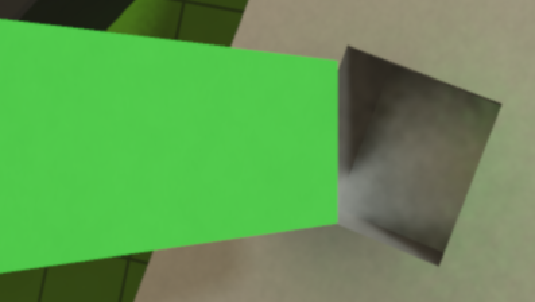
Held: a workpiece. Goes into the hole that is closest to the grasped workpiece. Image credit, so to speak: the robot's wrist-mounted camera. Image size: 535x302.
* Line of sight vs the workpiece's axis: 23.6 deg
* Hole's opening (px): (392, 154)
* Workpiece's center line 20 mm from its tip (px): (180, 142)
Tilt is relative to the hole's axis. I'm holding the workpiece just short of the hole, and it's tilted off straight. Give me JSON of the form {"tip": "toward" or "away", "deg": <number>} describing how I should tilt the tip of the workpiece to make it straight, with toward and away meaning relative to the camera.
{"tip": "away", "deg": 2.0}
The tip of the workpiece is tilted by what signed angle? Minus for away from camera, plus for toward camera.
+2.0°
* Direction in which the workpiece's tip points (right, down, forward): [0.35, 0.00, 0.94]
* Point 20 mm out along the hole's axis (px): (339, 141)
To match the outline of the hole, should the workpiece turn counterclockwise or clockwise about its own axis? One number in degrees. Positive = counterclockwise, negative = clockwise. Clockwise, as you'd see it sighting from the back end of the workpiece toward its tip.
-20.6
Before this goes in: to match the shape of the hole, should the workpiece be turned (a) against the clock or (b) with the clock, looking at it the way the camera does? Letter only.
b
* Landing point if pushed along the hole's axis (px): (304, 150)
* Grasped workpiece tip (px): (262, 141)
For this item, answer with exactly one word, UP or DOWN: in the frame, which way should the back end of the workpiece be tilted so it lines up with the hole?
UP
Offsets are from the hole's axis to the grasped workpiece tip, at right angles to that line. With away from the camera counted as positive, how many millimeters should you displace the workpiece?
-10.6 mm
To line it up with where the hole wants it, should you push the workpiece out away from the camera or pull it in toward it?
Pull in
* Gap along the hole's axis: 13.9 mm
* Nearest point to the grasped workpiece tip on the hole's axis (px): (356, 145)
